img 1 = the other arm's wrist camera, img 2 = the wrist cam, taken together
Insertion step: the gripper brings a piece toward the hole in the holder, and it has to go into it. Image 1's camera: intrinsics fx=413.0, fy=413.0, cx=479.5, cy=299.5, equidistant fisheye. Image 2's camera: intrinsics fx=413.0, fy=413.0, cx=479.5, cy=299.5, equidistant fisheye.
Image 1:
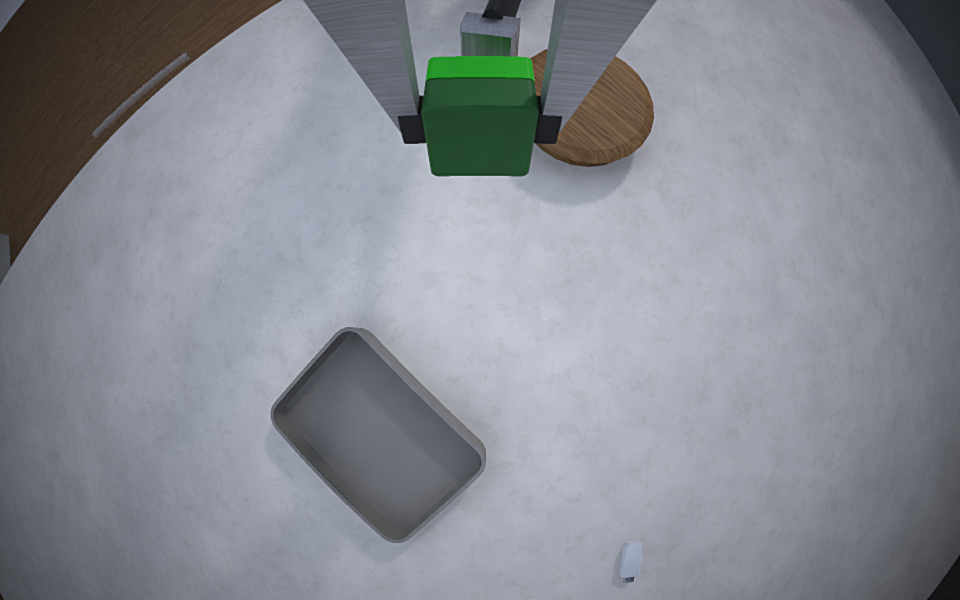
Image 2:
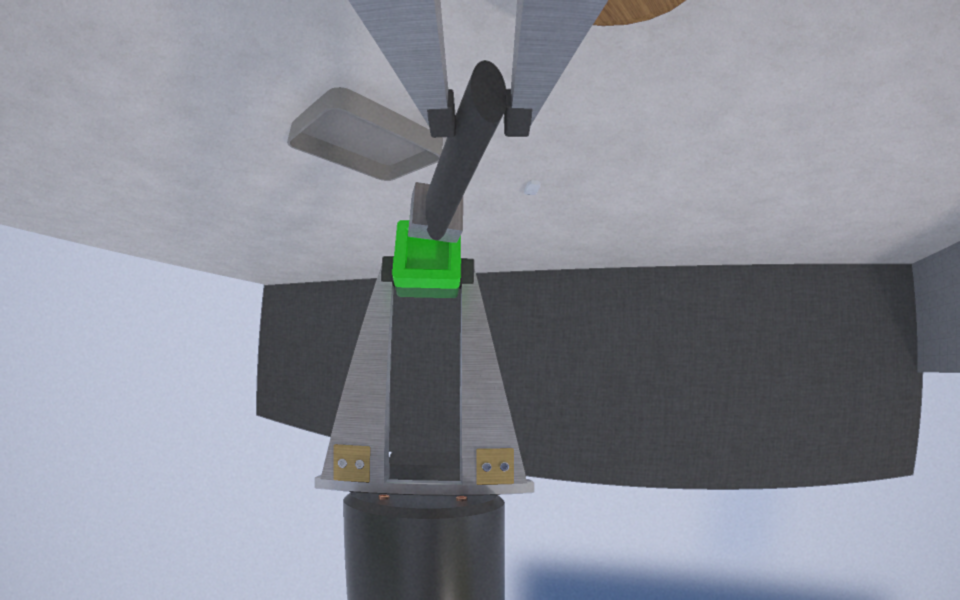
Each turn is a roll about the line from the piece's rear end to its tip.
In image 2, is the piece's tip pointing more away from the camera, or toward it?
Away
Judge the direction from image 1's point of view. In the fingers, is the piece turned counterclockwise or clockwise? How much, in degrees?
0°
